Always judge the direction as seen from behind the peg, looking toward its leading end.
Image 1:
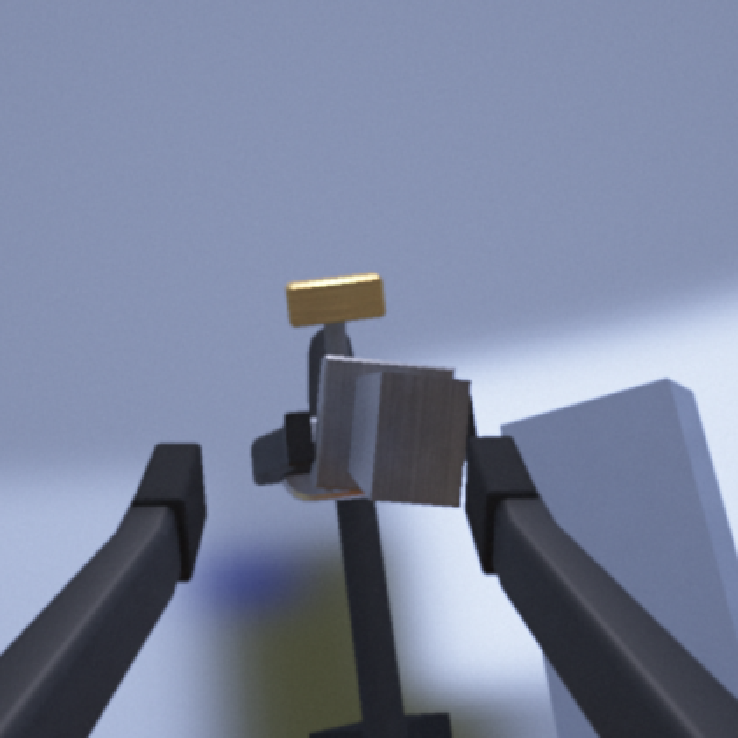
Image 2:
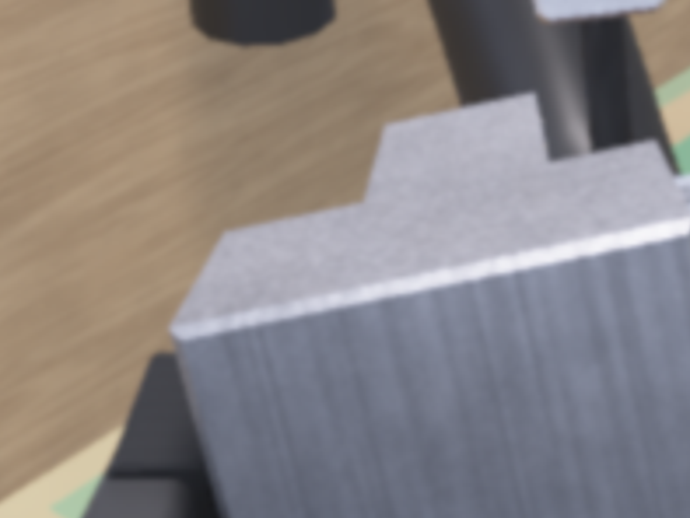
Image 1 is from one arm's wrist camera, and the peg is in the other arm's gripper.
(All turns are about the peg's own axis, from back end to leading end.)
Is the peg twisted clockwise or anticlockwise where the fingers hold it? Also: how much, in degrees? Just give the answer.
11 deg anticlockwise

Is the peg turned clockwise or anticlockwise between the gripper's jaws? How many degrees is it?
11 deg anticlockwise
